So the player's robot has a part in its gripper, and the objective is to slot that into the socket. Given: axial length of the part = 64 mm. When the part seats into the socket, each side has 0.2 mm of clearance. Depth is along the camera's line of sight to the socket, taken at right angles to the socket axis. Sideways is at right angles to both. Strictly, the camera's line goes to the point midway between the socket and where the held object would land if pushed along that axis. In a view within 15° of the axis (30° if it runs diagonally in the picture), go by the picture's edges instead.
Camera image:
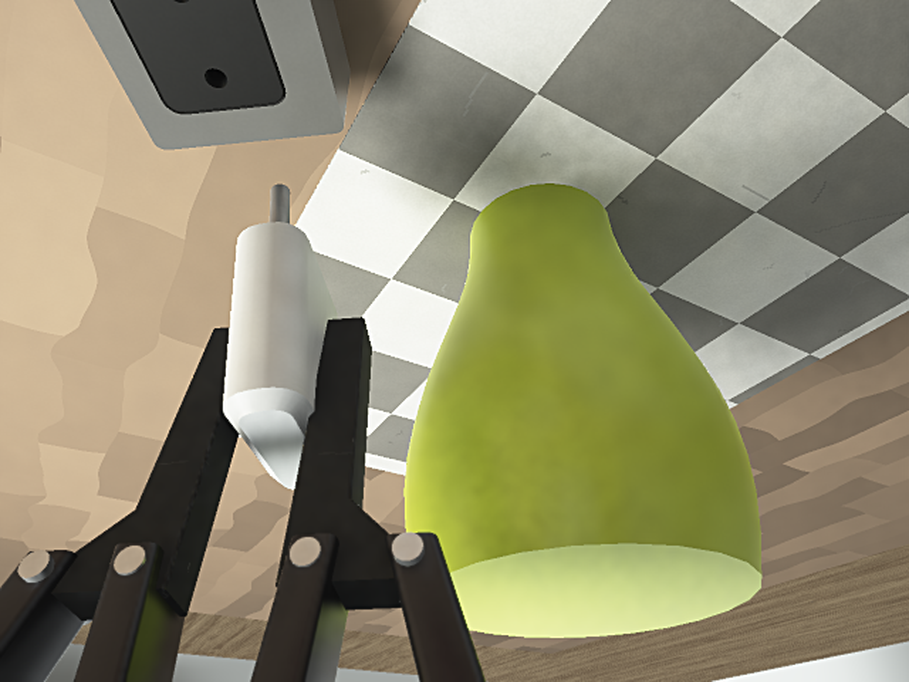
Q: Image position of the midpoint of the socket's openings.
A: (198, 37)
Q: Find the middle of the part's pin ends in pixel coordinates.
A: (292, 219)
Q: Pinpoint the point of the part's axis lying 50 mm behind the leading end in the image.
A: (288, 392)
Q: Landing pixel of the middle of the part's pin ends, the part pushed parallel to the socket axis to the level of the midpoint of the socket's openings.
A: (297, 189)
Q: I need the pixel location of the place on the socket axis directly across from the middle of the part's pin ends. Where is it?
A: (187, 67)
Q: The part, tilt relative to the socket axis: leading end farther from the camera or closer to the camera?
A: Farther
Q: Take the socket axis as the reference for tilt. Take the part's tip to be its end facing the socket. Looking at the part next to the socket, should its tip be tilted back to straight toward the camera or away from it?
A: Its tip should be tilted back toward the camera.
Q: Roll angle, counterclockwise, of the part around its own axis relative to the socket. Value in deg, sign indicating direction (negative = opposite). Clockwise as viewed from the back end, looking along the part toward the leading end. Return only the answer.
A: 0.0
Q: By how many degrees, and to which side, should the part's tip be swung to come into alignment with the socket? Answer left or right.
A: 5.4 degrees, right
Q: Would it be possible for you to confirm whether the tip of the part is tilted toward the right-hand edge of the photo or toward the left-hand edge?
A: It is tilted toward the left-hand edge.
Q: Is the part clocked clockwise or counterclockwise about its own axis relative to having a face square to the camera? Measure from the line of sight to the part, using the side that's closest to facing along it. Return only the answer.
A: Counterclockwise
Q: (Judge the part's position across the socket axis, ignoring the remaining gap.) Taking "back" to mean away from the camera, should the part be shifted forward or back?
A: forward
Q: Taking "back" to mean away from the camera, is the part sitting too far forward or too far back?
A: too far back
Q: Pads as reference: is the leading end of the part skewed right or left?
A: Left
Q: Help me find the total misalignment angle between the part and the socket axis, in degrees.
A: 6.3 degrees
